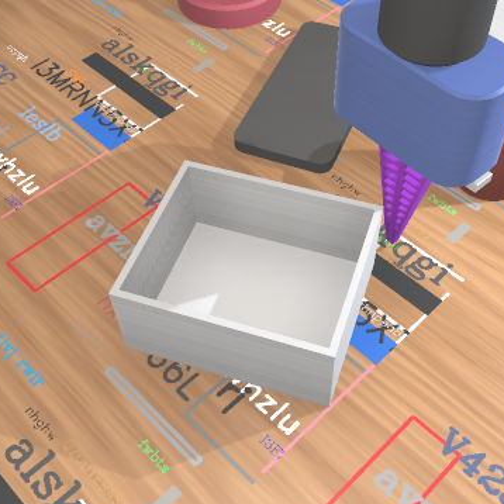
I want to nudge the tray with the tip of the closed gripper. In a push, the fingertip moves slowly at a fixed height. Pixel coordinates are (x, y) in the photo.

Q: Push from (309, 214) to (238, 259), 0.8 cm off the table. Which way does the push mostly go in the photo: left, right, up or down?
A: left

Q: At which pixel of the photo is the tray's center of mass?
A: (253, 284)

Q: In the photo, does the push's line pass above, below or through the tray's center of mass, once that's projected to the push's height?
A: Above it

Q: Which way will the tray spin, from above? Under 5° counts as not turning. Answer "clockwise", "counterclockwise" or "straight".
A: counterclockwise
